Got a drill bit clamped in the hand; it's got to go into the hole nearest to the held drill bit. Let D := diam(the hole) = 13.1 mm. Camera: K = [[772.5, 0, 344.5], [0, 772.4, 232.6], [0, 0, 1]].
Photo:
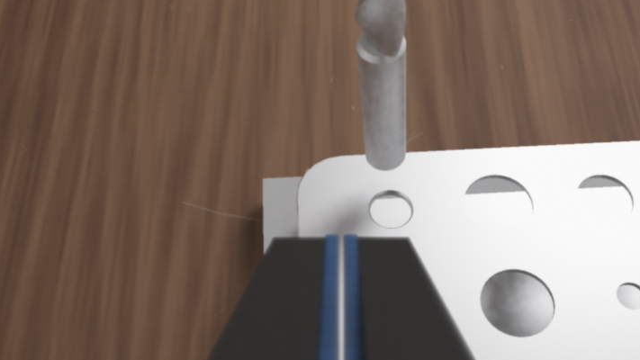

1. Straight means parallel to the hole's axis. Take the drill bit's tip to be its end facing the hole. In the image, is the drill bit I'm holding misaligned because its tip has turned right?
Yes
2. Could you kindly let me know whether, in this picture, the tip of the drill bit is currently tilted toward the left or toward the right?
The tip is tilted toward the right.
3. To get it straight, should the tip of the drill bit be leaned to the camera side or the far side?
Lean it 2.5° to the camera side.
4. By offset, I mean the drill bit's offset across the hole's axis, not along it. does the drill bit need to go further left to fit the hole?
no
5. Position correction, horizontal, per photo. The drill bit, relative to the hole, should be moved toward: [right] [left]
Right
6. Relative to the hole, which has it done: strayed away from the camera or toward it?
away
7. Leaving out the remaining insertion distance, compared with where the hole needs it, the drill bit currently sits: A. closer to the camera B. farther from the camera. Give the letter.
B
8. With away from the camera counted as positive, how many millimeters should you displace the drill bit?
-10.3 mm
